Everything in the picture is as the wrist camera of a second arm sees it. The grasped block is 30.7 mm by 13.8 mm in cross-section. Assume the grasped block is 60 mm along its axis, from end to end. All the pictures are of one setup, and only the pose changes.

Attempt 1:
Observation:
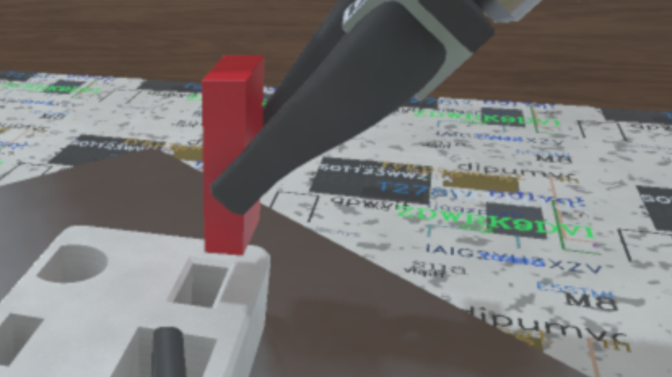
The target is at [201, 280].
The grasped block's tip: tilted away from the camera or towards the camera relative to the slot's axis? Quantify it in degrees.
1° towards
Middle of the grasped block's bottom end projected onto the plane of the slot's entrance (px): [230, 281]

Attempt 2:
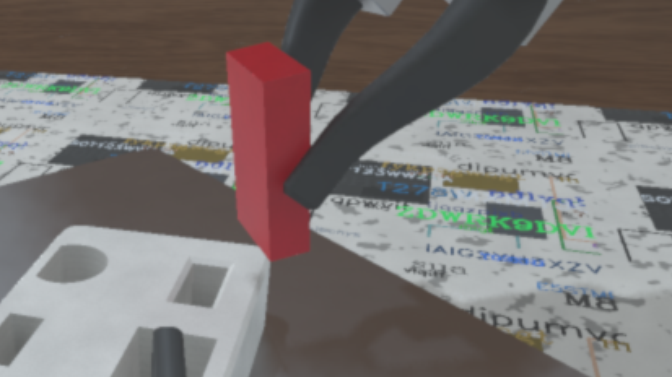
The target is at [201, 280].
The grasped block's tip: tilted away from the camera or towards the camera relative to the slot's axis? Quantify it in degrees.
5° away
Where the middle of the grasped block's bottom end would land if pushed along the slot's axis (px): [266, 300]
